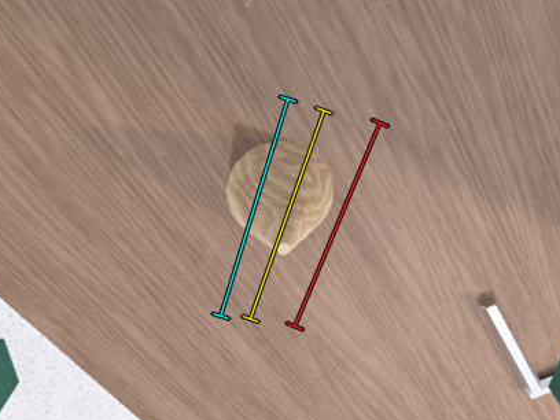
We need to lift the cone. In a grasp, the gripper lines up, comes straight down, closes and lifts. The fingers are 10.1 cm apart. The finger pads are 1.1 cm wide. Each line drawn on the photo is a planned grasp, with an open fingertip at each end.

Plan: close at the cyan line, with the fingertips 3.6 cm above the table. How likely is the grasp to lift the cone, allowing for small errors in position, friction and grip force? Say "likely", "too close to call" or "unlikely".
unlikely
